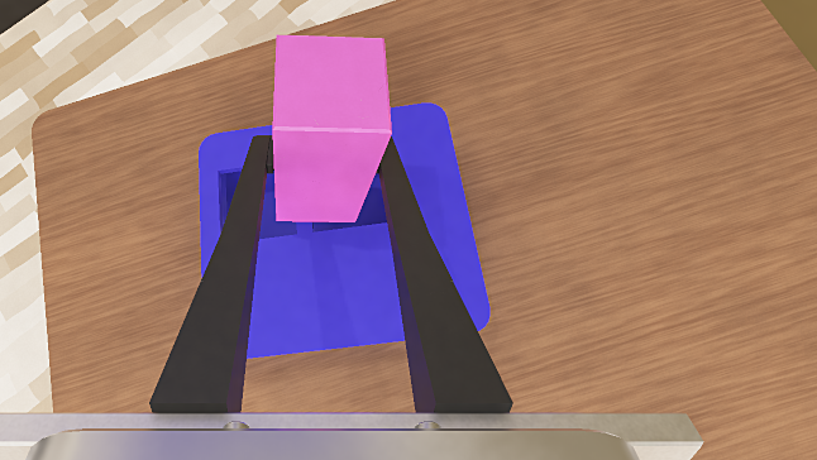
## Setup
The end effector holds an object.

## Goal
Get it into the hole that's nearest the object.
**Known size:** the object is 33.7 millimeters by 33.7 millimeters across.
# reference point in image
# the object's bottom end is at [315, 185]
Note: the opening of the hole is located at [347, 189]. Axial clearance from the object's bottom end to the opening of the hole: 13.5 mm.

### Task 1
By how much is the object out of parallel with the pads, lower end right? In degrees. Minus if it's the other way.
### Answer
-3
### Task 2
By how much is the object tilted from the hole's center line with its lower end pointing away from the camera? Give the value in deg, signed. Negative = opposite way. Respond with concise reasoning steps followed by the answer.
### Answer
Lower end at [315, 185]
50 mm back along its center line: [323, 133]
If it were straight, that would be at [299, 147]
The difference has a component of 7.4 px away from the camera
At about 2.62 px/mm, that's 7.4 / 2.62 = 2.8 mm
Its rear end leans asin(2.8 / 50) = 3° that way, so its lower end points toward the camera
So: -3
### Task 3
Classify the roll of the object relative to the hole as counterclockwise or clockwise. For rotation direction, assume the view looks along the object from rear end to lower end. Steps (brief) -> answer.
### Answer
Across its lower end, its midline runs from [279, 185] to [351, 186]
Matched to the hole, that would run from [279, 188] to [351, 183]
So it's rolled about 6° clockwise
So: clockwise
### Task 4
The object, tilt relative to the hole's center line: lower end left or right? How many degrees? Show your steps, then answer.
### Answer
Lower end at [315, 185]
50 mm back along its center line: [323, 133]
If it were straight, that would be at [299, 147]
The difference has a component of 27.0 px right
At about 2.83 px/mm, that's 27.0 / 2.83 = 9.5 mm
Its rear end leans asin(9.5 / 50) = 11° that way, so its lower end points left
So: left, 11 degrees
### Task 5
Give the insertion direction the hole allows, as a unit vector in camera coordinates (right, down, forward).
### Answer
[0.12, 0.35, 0.93]
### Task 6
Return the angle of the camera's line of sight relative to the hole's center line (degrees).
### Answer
16 degrees
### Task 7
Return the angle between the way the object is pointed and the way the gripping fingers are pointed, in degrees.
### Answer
60 degrees
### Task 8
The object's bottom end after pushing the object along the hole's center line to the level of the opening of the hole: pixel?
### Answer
[319, 193]
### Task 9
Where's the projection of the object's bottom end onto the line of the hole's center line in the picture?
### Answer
[345, 181]
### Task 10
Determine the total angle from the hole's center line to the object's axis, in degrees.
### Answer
11 degrees
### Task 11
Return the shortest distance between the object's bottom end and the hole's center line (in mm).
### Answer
13.3 mm
